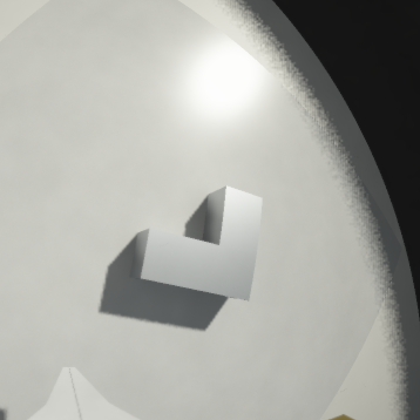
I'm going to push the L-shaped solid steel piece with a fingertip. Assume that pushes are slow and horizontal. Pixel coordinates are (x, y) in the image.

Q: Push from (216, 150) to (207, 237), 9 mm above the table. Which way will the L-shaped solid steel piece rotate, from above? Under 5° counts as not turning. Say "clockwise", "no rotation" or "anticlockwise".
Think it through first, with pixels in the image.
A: In the image, it goes mostly down.
The center of mass is at (207, 251).
The push's line passes through the center of mass.
Pushing down, through the center of mass, slides it with almost no turn.
Answer: no rotation
